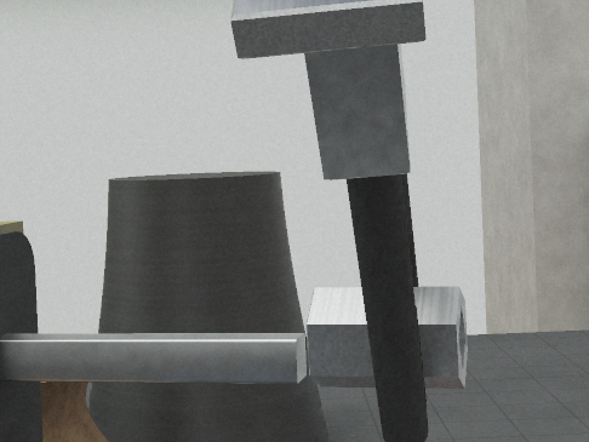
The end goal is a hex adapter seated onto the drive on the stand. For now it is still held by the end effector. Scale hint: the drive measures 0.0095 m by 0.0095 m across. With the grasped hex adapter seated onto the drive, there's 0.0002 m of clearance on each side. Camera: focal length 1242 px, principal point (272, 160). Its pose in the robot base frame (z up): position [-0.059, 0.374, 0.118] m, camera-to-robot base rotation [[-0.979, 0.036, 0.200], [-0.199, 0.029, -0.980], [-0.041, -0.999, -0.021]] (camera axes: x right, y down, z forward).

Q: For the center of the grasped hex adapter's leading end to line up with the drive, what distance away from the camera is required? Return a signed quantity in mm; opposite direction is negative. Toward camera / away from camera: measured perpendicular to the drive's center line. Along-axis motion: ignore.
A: +0.8
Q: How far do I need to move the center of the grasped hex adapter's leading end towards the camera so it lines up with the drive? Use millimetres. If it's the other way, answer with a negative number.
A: -0.8
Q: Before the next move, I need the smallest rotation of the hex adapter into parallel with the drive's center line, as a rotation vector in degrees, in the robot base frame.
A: [0, 0, 1]
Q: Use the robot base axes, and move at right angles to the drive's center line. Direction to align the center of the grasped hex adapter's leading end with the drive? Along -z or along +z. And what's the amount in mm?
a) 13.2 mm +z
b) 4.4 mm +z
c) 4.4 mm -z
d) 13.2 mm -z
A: c
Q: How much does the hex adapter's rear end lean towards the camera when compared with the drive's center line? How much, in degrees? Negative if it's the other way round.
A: +1
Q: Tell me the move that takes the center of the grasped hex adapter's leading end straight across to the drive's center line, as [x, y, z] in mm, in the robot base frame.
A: [0.0, -0.1, -4.4]
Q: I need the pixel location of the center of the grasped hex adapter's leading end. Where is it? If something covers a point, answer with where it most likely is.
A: (316, 337)
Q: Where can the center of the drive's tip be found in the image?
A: (301, 357)
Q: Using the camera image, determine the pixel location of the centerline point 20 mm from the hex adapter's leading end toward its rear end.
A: (409, 337)
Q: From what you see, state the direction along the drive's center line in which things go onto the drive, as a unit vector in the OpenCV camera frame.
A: [-0.97, 0.04, 0.23]
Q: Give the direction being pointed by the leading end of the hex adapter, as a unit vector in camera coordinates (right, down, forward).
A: [-0.97, 0.03, 0.25]
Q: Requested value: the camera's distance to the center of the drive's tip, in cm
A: 27.2 cm
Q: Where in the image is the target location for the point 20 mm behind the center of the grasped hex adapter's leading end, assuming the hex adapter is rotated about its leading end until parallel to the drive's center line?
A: (409, 337)
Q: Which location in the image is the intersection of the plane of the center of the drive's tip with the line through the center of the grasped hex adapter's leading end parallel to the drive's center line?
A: (300, 337)
